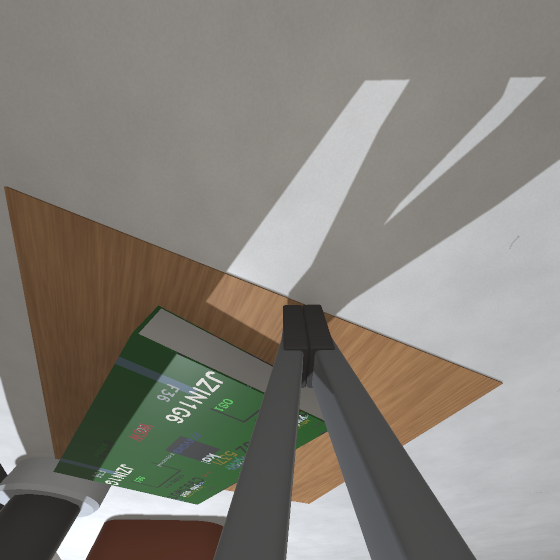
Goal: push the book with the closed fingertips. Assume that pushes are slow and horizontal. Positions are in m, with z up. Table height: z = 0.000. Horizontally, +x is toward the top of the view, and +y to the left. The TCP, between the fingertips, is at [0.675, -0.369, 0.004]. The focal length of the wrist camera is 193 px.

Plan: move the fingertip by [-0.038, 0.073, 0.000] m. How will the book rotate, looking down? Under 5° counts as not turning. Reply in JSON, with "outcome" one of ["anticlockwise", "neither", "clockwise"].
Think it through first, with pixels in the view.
The push goes from [301, 323] to [178, 370].
In the view, it goes mostly left.
The center of mass is at [183, 435]. Projected to the push's height, it's at [187, 426].
The push's line passes above the center of mass.
Pushing left, above the center of mass, turns it counterclockwise.
Answer: {"outcome": "anticlockwise"}

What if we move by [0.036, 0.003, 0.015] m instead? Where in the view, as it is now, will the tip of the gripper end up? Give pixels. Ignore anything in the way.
[301, 273]

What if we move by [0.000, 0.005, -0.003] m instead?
[291, 319]

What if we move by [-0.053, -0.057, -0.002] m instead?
[384, 383]

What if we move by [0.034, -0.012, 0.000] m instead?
[332, 263]

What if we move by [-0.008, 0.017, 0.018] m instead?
[266, 363]
